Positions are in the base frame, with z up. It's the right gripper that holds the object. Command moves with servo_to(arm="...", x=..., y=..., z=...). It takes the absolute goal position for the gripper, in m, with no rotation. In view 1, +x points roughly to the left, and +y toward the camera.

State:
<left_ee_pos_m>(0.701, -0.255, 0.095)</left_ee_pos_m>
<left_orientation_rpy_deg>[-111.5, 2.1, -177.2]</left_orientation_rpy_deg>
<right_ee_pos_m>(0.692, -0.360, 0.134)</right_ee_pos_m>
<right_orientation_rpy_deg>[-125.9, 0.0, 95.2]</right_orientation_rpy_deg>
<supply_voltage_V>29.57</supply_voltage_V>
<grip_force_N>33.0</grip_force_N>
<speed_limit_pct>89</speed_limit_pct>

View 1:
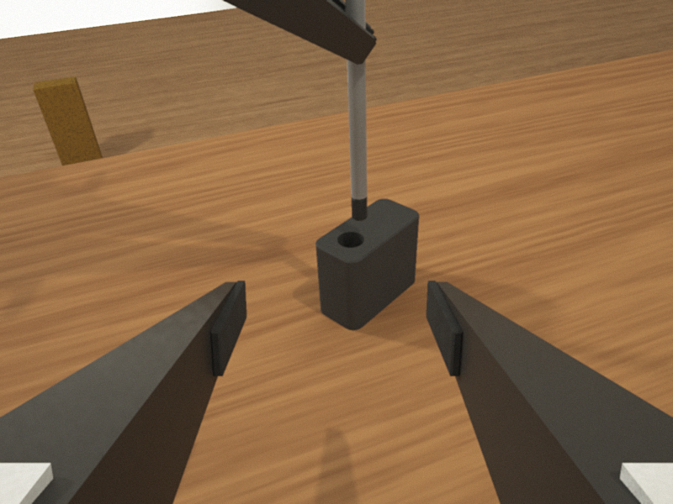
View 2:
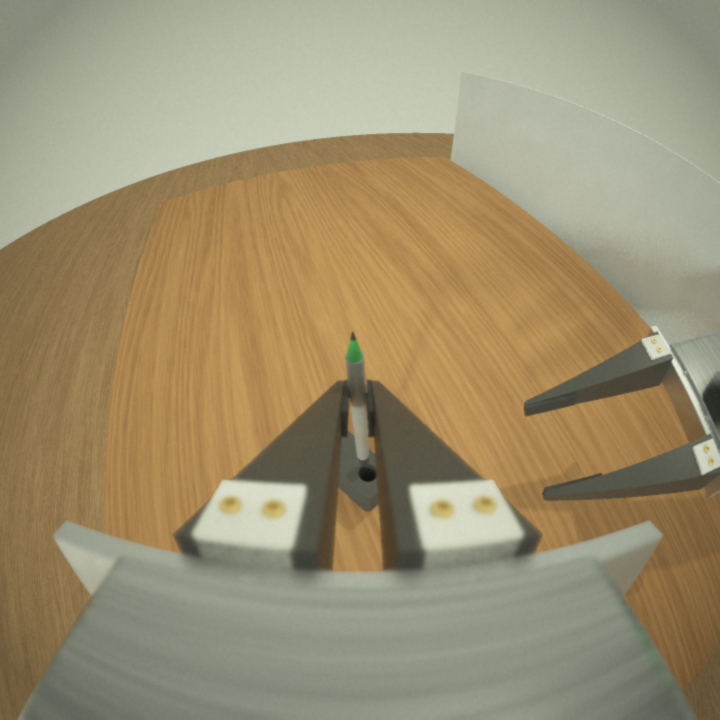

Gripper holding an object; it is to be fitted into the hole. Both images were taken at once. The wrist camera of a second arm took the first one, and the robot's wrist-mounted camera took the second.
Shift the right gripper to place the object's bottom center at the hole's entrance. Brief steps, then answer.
Now at (0.692, -0.360, 0.134)
Move by (0.004, 0.004, -0.010)
x: 0.692 + 0.004 = 0.696
y: -0.360 + 0.004 = -0.356
z: 0.134 - 0.010 = 0.124
Answer: servo_to(arm="right", x=0.696, y=-0.356, z=0.124)
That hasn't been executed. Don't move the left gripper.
servo_to(arm="left", x=0.701, y=-0.255, z=0.095)
